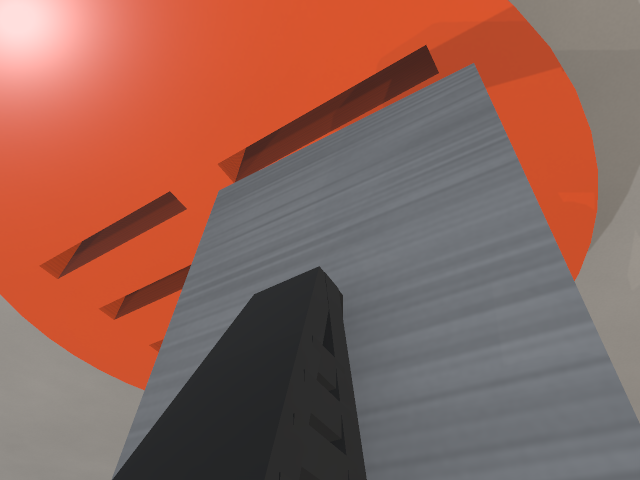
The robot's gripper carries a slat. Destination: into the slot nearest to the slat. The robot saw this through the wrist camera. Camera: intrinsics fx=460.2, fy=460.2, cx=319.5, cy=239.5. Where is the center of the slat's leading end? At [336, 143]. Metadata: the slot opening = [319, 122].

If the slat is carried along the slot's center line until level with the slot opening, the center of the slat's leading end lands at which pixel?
[338, 96]

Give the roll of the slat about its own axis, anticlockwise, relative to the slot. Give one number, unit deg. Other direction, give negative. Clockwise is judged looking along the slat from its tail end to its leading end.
-1

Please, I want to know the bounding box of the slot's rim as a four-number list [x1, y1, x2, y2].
[217, 44, 439, 183]

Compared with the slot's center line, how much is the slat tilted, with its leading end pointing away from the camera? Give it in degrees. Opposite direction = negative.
-2

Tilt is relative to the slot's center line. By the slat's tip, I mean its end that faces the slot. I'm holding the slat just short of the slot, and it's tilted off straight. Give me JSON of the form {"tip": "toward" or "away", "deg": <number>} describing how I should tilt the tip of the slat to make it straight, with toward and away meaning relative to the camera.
{"tip": "away", "deg": 2}

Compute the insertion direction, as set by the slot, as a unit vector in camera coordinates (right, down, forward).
[0.04, -0.66, 0.75]

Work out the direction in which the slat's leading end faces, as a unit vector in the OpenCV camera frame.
[0.06, -0.68, 0.73]

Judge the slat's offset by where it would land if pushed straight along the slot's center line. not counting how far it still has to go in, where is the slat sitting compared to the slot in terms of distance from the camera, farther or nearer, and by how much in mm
nearer, 6.1 mm

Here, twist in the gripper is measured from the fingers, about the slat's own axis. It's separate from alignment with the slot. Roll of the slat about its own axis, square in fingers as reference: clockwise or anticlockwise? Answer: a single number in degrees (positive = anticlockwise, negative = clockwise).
-1

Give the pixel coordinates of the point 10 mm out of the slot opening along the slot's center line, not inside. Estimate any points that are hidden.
[316, 145]

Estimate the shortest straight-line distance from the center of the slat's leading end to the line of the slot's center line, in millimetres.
7.1 mm
